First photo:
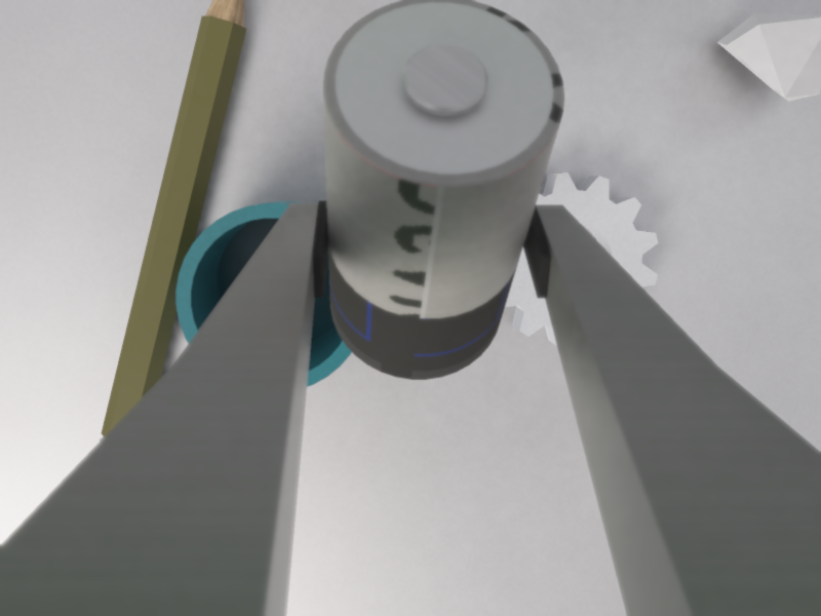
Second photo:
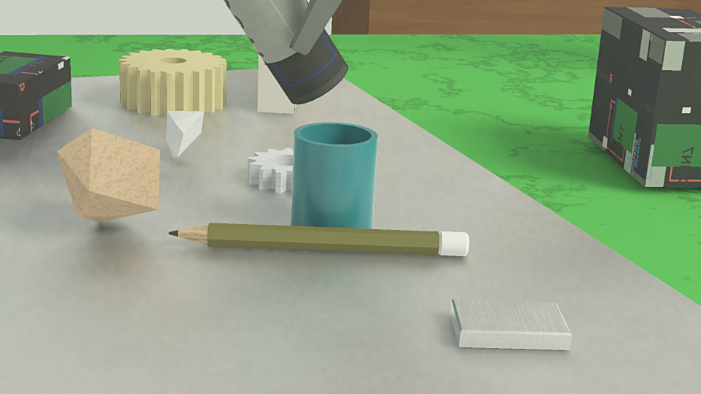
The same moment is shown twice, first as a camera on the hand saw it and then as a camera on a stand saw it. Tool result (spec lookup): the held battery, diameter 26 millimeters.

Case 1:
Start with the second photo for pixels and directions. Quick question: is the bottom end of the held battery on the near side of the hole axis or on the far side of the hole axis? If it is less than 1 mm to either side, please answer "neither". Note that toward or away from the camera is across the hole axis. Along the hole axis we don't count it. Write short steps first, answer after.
Tip at (319, 84), hole at (335, 133)
Gap along the axis ≈ 13.2 mm
Pushed straight in, it lands at (318, 117)
Its miss has a component of 15.8 px to the far side
Scale that way ≈ 0.74 px/mm
Offset = 15.8 / 0.74 = 21.4 mm
=> far side
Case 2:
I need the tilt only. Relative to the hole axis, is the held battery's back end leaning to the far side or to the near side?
near side
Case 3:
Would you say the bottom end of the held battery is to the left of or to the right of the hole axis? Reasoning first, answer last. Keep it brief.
Tip at (319, 84), hole at (335, 133)
Gap along the axis ≈ 13.2 mm
Pushed straight in, it lands at (318, 117)
Its miss has a component of 18.5 px left
Scale that way ≈ 2.64 px/mm
Offset = 18.5 / 2.64 = 7.0 mm
=> left
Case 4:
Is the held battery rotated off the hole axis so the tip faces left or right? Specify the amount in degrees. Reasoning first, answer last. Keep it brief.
Tip at (319, 84)
30 mm back along its center line: (278, 20)
If it were straight, that would be at (322, 6)
The difference has a component of 43.5 px left
At about 2.68 px/mm, that's 43.5 / 2.68 = 16.2 mm
Its back end leans asin(16.2 / 30) = 33° that way, so its tip points right
=> 33 degrees right
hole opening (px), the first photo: (272, 299)
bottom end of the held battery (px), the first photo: (416, 301)
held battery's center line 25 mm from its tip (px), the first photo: (428, 211)
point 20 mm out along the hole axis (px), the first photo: (263, 314)
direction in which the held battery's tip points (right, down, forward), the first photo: [-0.06, 0.46, 0.89]
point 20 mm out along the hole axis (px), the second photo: (338, 81)
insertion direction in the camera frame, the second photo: [-0.05, 0.94, 0.34]
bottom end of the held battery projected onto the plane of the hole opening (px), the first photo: (410, 292)
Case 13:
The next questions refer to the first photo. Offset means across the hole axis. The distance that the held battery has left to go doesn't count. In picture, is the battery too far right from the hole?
Yes
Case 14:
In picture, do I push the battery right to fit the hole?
No
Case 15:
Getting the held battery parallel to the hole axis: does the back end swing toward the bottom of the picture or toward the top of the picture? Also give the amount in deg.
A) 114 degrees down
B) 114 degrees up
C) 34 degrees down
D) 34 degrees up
C
